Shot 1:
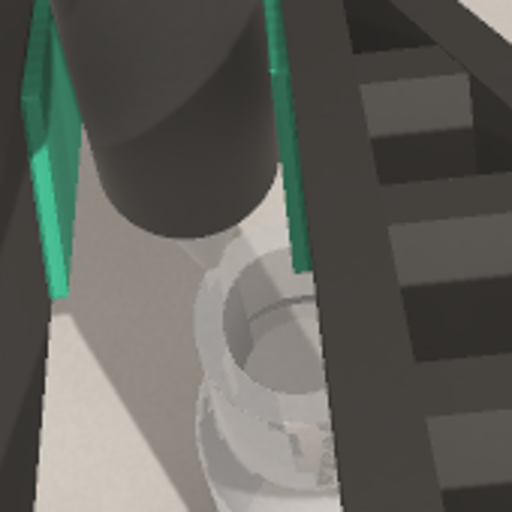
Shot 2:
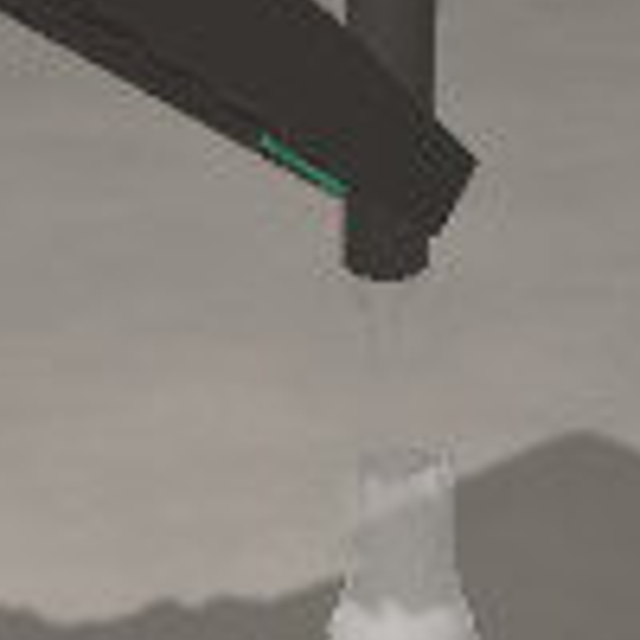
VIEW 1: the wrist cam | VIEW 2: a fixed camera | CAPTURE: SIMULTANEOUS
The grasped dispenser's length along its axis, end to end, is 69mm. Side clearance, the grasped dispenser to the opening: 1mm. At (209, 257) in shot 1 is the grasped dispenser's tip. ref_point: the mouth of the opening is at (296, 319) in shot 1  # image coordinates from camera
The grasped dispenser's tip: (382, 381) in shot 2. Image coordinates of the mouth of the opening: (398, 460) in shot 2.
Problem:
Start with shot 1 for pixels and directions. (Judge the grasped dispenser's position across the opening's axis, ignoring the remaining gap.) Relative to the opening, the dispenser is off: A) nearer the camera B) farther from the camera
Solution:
B
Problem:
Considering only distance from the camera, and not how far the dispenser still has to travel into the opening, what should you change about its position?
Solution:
Move it closer to the camera
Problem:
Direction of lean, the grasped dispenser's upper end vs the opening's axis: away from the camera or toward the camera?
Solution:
away
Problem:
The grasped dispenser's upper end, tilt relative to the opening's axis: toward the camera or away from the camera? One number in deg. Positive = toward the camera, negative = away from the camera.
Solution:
-2.4
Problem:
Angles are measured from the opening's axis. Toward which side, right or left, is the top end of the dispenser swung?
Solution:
right
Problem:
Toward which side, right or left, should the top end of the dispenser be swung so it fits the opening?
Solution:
left
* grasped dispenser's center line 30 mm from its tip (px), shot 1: (171, 68)
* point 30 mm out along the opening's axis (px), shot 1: (267, 170)
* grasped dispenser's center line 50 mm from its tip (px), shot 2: (390, 50)
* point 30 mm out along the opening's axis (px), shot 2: (393, 266)
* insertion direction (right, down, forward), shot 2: [-0.01, 0.96, 0.29]
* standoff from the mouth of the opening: 10.4 mm
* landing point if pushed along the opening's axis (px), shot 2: (383, 446)
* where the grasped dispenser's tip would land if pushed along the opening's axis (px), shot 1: (221, 304)
